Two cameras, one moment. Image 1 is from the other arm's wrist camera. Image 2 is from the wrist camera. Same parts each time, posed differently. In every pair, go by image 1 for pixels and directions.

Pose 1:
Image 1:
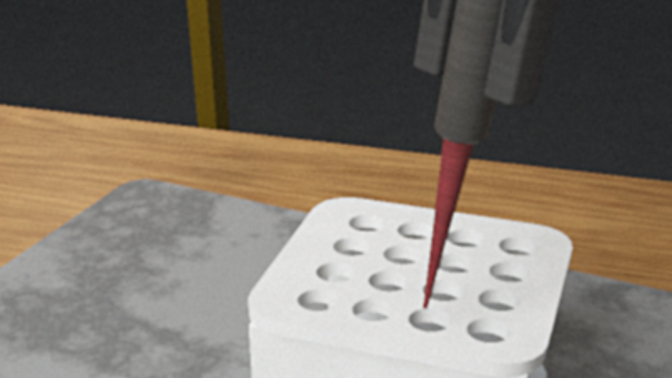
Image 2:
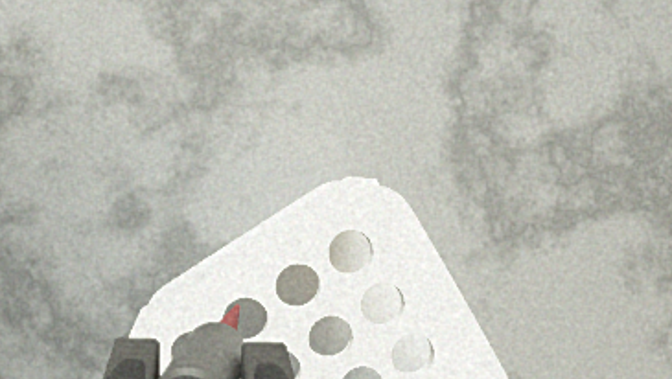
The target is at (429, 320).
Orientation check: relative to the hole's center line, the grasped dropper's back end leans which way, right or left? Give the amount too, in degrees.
Right, 5 deg
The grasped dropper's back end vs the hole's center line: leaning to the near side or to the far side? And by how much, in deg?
Near side, 4 deg
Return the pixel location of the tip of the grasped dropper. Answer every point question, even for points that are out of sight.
(425, 307)
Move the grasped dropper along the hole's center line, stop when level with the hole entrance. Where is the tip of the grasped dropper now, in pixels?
(423, 329)

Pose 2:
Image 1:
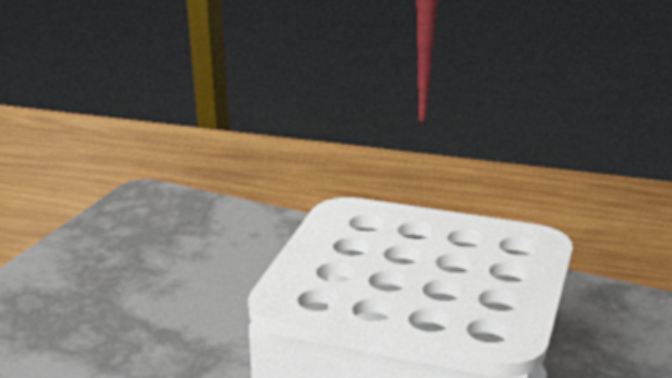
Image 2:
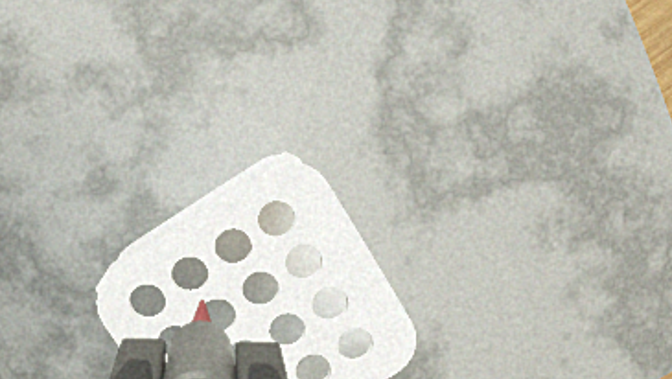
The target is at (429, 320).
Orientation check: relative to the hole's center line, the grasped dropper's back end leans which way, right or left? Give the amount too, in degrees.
Left, 2 deg
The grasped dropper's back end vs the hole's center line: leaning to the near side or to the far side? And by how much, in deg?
Near side, 1 deg
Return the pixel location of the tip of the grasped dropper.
(422, 119)
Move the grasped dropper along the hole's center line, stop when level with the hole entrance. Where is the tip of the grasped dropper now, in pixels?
(408, 318)

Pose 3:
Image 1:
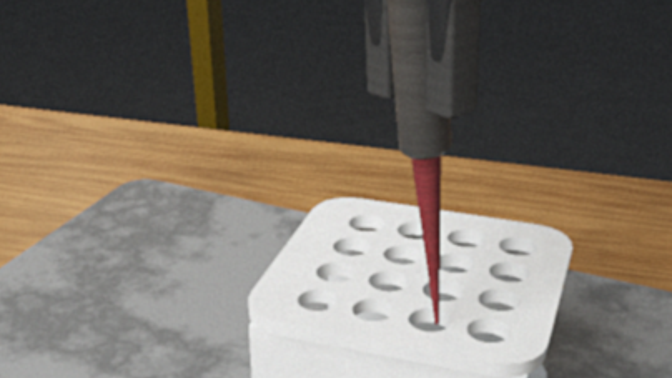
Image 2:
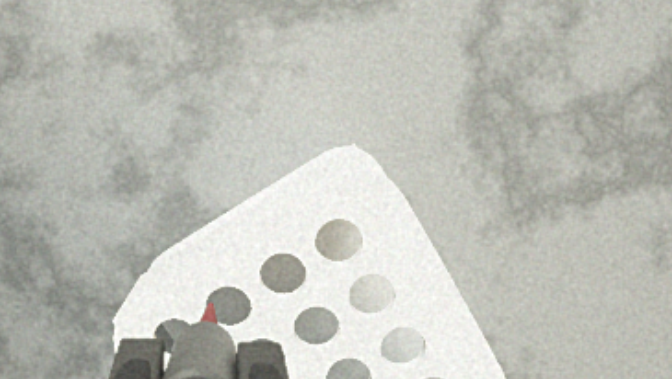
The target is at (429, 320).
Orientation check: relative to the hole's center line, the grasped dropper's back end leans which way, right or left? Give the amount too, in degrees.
Left, 7 deg
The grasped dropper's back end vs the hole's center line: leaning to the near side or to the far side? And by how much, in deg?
Near side, 3 deg
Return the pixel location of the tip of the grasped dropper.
(437, 322)
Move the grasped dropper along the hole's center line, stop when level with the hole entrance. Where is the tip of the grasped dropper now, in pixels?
(436, 328)

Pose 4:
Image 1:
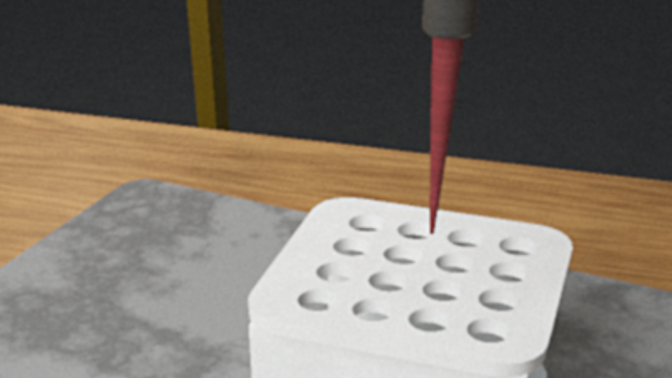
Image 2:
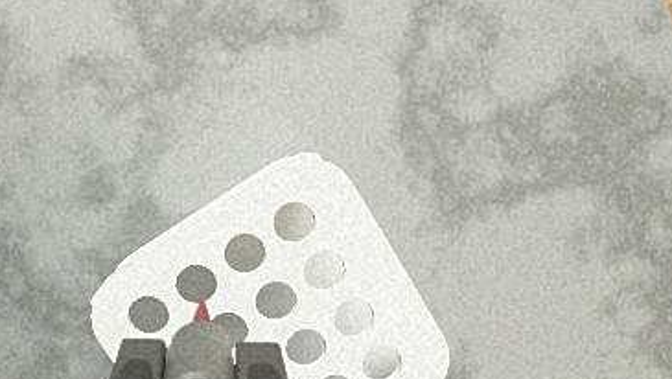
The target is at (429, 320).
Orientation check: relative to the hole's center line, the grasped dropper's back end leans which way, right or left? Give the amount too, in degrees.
0 deg
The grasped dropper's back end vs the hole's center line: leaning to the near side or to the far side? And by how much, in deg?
0 deg
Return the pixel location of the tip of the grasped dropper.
(431, 233)
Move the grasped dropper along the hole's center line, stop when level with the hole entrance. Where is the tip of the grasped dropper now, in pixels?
(424, 317)

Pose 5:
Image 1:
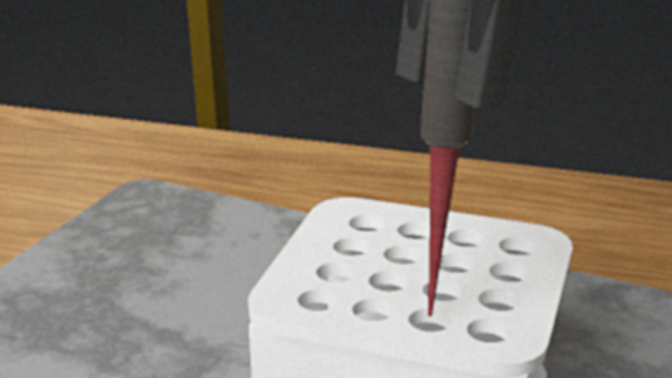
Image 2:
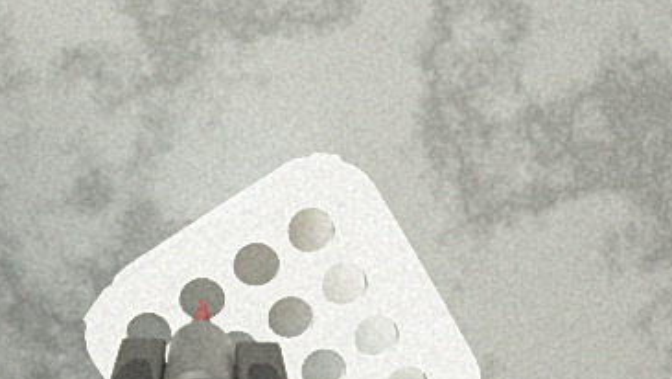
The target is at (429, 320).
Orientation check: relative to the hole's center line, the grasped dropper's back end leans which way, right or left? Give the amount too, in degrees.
0 deg
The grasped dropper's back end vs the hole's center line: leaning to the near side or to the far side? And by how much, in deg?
0 deg
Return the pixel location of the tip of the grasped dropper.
(430, 315)
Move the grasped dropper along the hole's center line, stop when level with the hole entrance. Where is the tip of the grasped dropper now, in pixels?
(429, 320)
